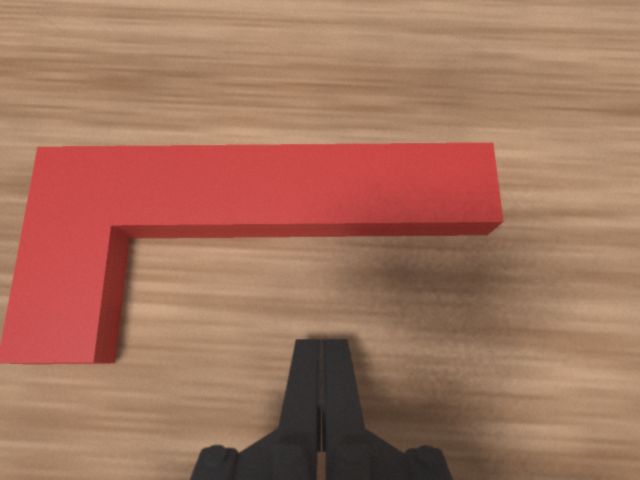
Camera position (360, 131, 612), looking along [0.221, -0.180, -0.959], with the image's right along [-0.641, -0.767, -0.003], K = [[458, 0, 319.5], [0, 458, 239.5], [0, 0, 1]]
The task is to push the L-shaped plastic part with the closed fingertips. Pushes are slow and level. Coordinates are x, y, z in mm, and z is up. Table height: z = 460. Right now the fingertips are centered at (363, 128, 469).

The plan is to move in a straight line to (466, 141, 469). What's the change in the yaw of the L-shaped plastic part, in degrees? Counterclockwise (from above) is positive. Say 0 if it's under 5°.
-19
